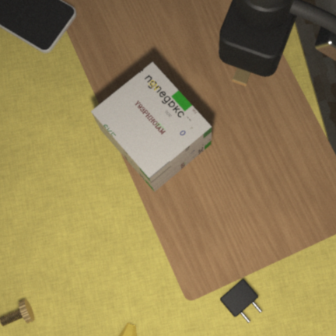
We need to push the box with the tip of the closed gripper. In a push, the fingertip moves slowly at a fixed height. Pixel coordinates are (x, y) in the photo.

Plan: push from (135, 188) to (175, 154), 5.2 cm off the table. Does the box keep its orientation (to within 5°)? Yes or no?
No
